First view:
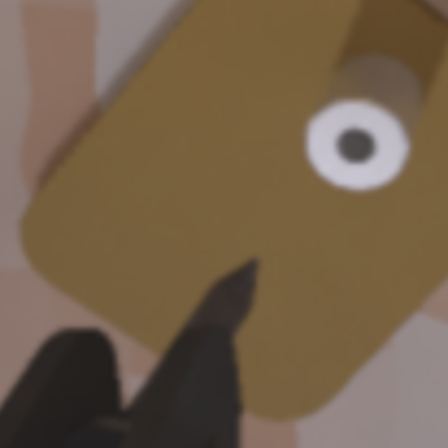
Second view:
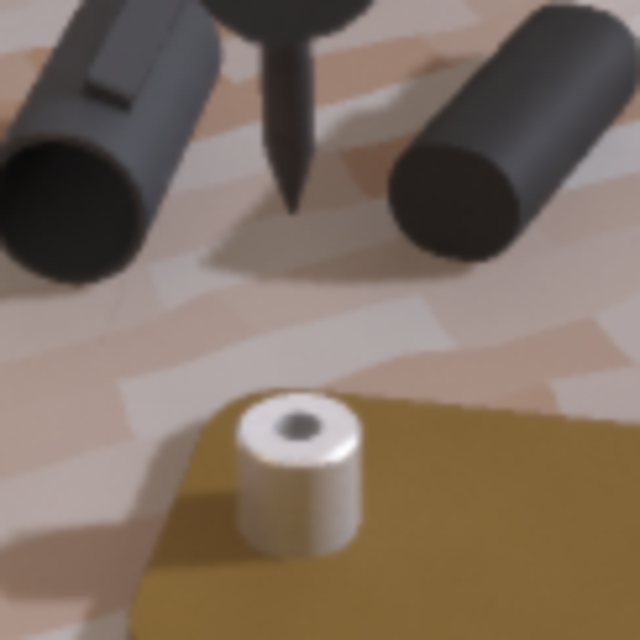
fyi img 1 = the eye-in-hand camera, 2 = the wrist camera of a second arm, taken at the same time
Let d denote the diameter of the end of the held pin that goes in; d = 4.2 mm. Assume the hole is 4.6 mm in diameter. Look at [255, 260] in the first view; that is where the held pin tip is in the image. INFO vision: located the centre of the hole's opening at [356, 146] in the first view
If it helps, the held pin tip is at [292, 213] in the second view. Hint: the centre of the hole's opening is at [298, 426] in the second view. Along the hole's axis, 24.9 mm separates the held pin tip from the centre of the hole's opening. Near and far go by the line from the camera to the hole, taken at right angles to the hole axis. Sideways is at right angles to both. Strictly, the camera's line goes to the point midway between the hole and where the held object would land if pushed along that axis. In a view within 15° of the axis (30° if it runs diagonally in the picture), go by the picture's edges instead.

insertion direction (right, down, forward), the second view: [0.07, 0.74, 0.67]
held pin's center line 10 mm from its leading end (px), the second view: [288, 110]
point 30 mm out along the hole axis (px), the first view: [287, 320]
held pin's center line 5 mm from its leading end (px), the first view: [236, 290]

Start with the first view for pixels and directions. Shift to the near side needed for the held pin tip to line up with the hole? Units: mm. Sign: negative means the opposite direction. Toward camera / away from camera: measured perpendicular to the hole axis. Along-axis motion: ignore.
-1
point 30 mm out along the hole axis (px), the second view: [297, 130]

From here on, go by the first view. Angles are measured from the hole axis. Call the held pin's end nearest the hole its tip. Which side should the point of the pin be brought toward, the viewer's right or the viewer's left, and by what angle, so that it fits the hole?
The viewer's left, 5.4°

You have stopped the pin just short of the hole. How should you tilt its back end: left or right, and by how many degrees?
Right, 5.4°
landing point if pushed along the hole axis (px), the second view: [293, 457]

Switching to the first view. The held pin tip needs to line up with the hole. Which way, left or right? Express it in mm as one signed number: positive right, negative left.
5

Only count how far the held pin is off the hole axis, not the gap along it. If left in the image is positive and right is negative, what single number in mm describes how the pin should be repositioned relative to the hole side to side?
-5 mm
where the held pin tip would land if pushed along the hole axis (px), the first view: [317, 124]

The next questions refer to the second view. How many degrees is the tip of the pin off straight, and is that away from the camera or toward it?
5.6°, away from the camera

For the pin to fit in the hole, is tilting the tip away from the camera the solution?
No

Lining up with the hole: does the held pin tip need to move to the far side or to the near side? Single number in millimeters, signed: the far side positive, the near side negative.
5

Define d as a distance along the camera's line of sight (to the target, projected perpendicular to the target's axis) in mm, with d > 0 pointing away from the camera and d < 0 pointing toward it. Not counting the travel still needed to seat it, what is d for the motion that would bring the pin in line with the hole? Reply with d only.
5
